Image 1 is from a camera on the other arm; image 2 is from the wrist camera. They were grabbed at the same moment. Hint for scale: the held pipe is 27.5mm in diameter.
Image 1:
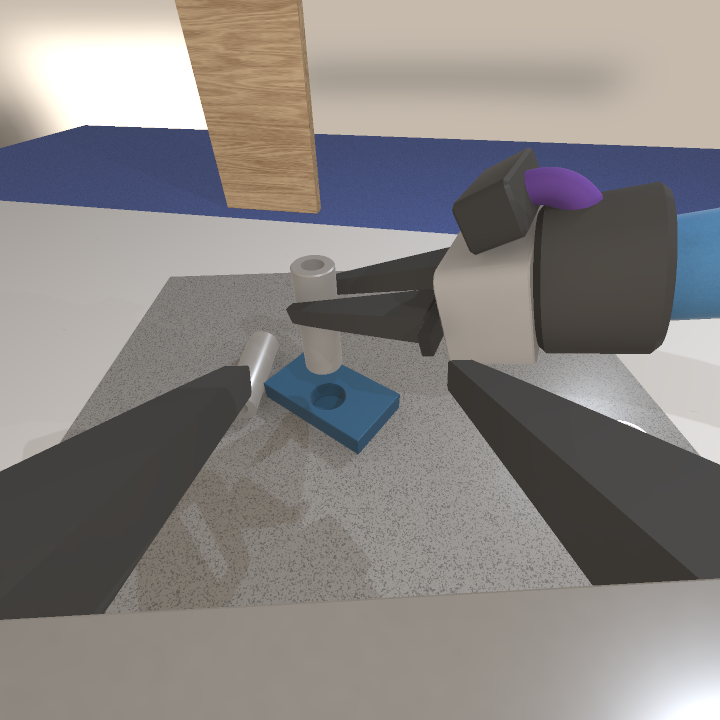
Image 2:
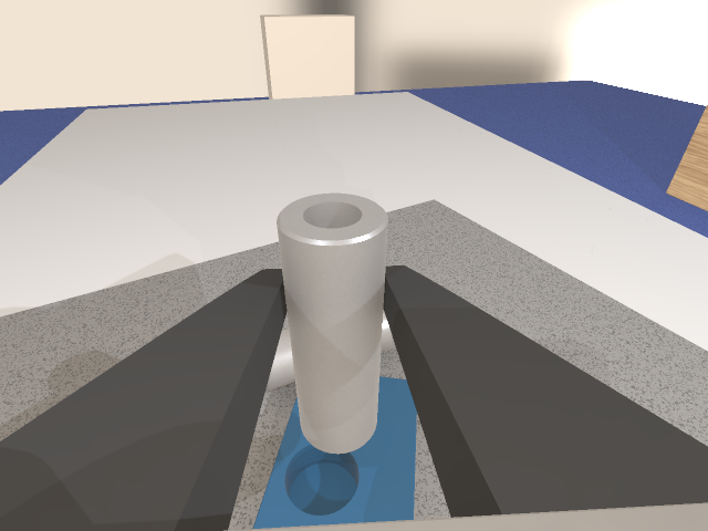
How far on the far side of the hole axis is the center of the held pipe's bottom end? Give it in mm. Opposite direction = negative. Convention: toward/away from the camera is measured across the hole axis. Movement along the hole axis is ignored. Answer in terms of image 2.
4

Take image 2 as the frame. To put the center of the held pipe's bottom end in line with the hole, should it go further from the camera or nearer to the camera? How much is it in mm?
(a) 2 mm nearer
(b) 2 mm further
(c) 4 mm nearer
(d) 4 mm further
c

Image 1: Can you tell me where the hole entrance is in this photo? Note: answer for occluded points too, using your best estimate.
(328, 396)

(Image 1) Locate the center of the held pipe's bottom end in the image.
(324, 361)

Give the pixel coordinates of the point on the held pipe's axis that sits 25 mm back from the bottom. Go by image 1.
(320, 336)

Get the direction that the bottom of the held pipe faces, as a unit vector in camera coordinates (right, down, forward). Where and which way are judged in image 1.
[0.01, 0.74, 0.68]

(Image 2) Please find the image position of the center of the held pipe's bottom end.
(338, 417)

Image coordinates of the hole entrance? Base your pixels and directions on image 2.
(322, 475)

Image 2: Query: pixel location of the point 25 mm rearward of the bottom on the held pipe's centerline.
(337, 369)

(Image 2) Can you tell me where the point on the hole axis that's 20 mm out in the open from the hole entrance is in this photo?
(319, 445)

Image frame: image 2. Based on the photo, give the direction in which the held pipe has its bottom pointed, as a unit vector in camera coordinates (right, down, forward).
[0.00, 0.83, 0.56]

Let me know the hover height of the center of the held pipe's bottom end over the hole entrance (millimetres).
29 mm

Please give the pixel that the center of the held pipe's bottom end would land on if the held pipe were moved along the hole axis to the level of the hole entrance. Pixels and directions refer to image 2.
(340, 463)

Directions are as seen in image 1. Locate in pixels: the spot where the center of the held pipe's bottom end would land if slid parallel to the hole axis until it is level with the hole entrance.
(327, 388)
